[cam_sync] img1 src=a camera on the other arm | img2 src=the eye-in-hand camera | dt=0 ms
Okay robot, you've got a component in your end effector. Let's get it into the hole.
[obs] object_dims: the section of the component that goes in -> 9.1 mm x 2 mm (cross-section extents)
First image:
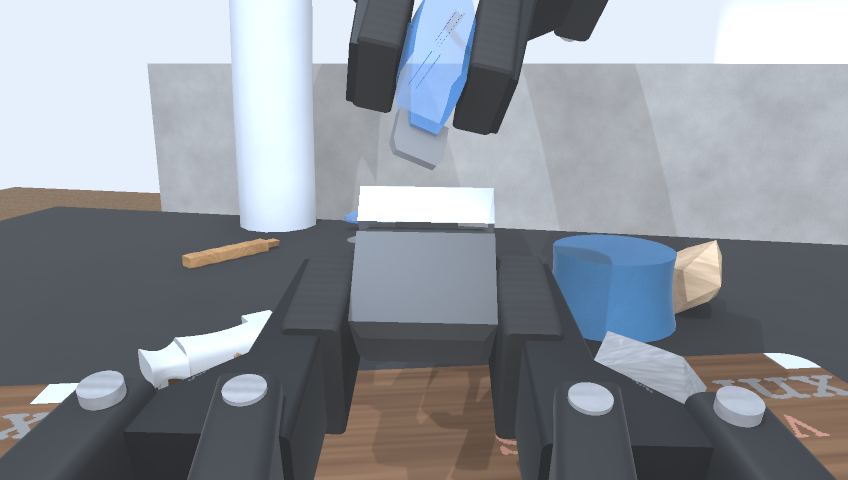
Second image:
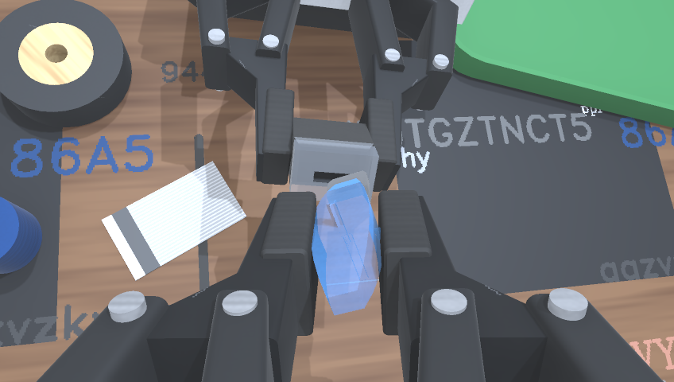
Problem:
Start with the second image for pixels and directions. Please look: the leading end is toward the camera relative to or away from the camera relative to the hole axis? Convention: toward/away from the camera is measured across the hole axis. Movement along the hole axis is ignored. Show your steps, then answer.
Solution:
The second image: leading end at [348, 178], hole at [333, 178]
The first image: leading end at [414, 160], hole at [427, 209]
Let g be the gap along the axis, d the offset away from the second image's camera, and s the offset to the right in the second image
s ≈ 3.3 mm
In the second image it looks 0.6 mm out along the axis: 0.46 g + 0.89 d - 0.03 s = 0.6
In the first image it looks 8.0 mm out along the axis: 0.85 g - 0.5 d + 0.16 s = 8.0
Solving: g = 7.1 mm, d = -2.9 mm
Answer: Toward
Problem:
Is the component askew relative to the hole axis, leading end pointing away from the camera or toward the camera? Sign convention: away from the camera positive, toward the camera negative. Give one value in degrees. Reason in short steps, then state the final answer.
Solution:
If it were straight, the component would be seen about 28° from end-on
It's seen about 26° from end-on
Its rear end leans 28 - 26 = 2° toward the camera, so its leading end points away from the camera
Answer: +2
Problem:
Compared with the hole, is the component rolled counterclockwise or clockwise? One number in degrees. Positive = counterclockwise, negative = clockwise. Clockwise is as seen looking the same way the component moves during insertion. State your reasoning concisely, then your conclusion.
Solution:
Across its leading end, its midline runs from [333, 182] to [363, 173]
Matched to the hole, that would run from [332, 176] to [363, 180]
So it's rolled about 26° counterclockwise
Answer: +26
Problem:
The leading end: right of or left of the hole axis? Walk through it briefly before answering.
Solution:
Leading end at [348, 178], hole at [333, 178]
Gap along the axis ≈ 7.1 mm
Pushed straight in, it lands at [344, 164]
Its miss has a component of 13.7 px right
Scale that way ≈ 4.11 px/mm
Offset = 13.7 / 4.11 = 3.3 mm
Answer: Right
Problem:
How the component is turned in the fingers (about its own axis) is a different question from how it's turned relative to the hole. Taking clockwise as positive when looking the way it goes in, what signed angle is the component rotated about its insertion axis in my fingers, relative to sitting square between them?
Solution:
-17°
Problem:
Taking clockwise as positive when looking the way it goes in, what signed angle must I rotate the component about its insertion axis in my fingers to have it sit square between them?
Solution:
17°
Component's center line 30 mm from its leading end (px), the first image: [440, 30]
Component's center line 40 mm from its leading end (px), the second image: [345, 287]
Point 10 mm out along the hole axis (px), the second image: [337, 197]
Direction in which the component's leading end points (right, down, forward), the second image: [0.03, -0.46, 0.89]
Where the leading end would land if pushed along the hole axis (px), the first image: [413, 196]
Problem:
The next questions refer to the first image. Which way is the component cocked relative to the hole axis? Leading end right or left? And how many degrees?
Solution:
Left, 7°
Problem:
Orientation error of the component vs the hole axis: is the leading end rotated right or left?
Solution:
Left
